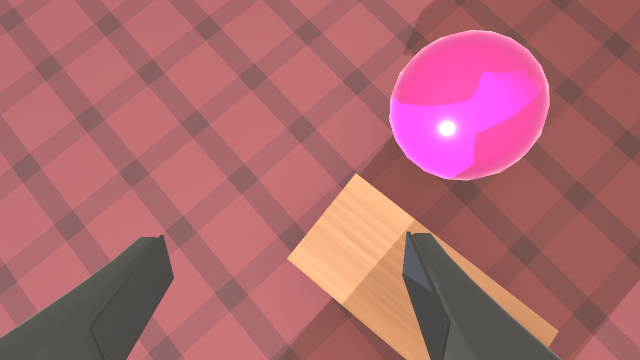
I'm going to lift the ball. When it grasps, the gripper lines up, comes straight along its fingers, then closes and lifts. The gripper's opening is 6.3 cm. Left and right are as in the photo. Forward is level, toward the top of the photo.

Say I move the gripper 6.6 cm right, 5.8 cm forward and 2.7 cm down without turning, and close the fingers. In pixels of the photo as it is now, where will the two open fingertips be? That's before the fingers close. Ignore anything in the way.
[389, 98] and [556, 95]

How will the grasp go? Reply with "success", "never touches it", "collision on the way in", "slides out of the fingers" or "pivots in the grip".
success

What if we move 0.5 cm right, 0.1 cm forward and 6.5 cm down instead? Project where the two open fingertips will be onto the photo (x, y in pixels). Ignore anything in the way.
[245, 249] and [382, 247]

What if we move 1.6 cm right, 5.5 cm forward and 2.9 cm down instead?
[257, 107] and [421, 104]

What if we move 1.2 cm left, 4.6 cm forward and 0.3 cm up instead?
[134, 92] and [355, 88]

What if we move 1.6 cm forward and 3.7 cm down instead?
[216, 211] and [379, 208]

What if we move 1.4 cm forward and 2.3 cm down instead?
[202, 212] and [386, 209]

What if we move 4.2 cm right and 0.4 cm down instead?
[326, 256] and [553, 253]
